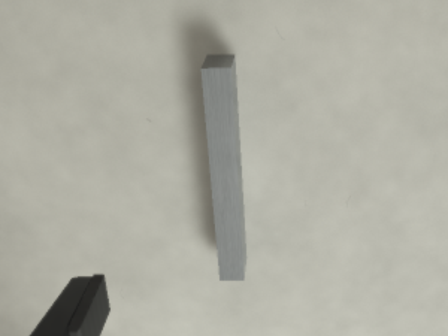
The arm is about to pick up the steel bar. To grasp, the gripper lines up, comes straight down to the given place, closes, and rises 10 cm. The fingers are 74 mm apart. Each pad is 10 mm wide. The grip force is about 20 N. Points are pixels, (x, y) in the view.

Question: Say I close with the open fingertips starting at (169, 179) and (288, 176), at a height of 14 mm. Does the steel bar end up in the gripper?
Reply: Yes.
